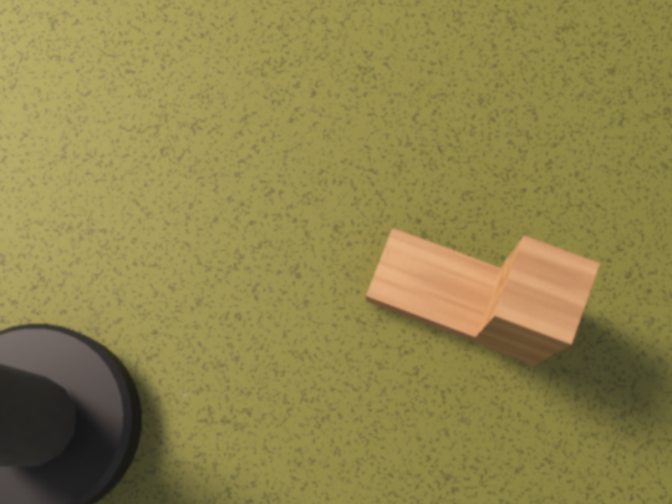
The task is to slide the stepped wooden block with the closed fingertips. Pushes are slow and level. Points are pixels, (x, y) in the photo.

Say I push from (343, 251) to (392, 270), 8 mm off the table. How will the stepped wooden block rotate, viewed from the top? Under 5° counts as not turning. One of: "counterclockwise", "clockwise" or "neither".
neither
